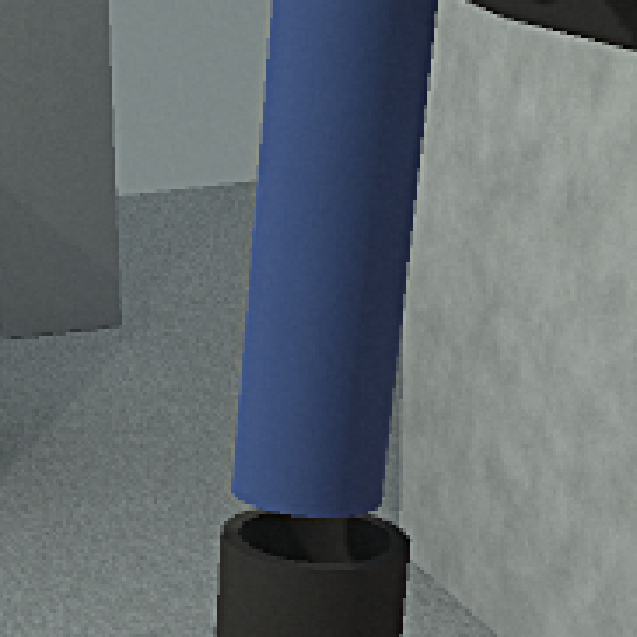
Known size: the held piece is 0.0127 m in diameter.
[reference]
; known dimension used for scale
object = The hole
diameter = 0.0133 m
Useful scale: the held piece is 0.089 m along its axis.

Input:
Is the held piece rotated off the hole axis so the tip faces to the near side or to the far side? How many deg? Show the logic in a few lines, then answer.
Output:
If it were straight, the held piece would be seen about 71° from end-on
It's seen about 74° from end-on
Its tail end leans 74 - 71 = 3° to the far side, so its tip points to the near side
So: near side, 3°
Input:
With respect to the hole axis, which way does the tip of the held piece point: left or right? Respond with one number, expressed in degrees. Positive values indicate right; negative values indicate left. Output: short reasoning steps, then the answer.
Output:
Tip at (305, 495)
30 mm back along its center line: (340, 139)
If it were straight, that would be at (332, 141)
The difference has a component of 7.7 px right
At about 12.85 px/mm, that's 7.7 / 12.85 = 0.6 mm
Its tail end leans asin(0.6 / 30) = 1° that way, so its tip points left
So: -1
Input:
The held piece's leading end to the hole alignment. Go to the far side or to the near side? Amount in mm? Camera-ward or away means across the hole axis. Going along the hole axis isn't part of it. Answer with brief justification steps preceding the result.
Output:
Tip at (305, 495), hole at (315, 535)
Gap along the axis ≈ 4.7 mm
Pushed straight in, it lands at (301, 546)
Its miss has a component of 11.8 px to the near side
Scale that way ≈ 4.03 px/mm
Offset = 11.8 / 4.03 = 2.9 mm
So: far side, 2.9 mm
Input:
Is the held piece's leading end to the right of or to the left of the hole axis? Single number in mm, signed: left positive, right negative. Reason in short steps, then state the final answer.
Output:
Tip at (305, 495), hole at (315, 535)
Gap along the axis ≈ 4.7 mm
Pushed straight in, it lands at (301, 546)
Its miss has a component of 12.3 px left
Scale that way ≈ 11.75 px/mm
Offset = 12.3 / 11.75 = 1.0 mm
So: +1.0
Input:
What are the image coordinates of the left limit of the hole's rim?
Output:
(238, 530)
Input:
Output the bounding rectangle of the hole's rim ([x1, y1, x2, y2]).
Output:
[238, 510, 392, 563]
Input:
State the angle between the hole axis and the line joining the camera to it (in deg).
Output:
70°
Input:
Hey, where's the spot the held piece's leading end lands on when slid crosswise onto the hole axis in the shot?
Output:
(319, 485)
